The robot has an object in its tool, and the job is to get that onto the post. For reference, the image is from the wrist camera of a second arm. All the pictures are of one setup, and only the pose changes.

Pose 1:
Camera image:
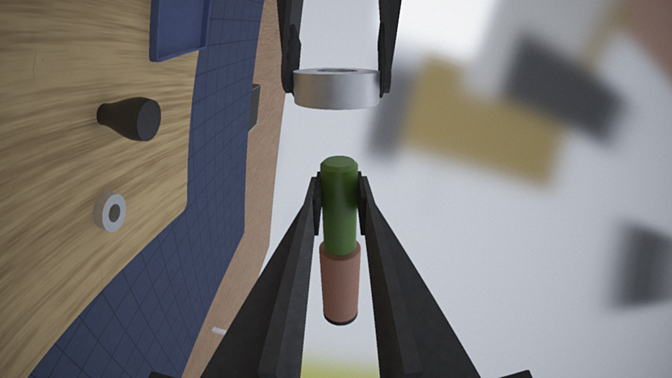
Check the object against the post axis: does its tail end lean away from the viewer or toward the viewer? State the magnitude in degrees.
0°
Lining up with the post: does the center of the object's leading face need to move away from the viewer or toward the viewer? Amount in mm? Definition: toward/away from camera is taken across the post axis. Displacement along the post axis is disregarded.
4.2 mm toward
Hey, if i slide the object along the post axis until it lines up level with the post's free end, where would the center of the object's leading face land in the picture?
(337, 157)
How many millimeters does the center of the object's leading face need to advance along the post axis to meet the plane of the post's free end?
30.1 mm

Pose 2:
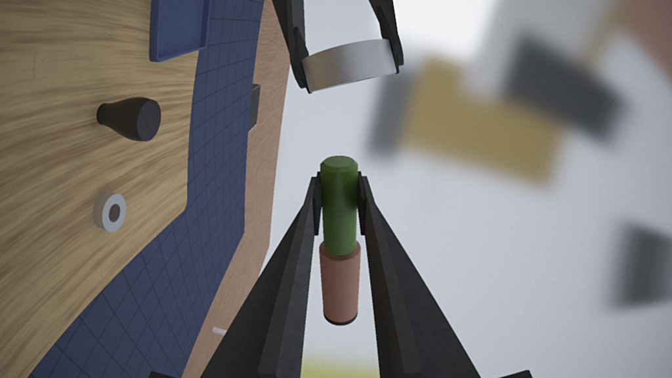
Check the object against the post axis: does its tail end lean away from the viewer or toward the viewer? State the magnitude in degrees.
8° away
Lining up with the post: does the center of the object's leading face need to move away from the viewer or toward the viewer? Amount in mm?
0.0 mm
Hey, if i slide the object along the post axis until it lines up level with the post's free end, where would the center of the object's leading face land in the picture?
(352, 161)
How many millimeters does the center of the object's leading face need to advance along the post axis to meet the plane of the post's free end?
40.1 mm
